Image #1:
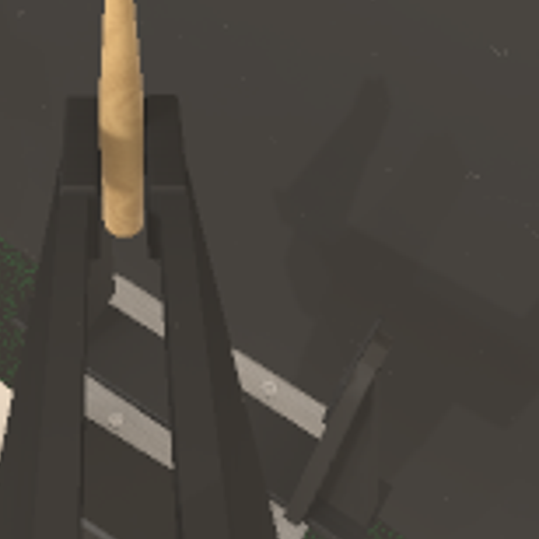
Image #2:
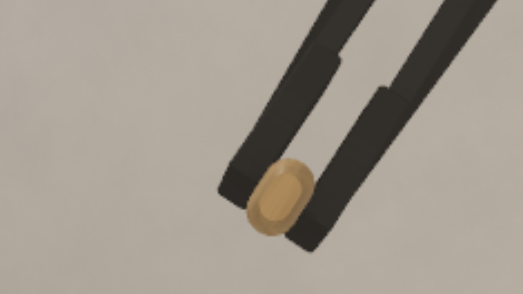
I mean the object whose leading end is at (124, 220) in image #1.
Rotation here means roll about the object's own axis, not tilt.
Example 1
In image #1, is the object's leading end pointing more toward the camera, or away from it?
Away
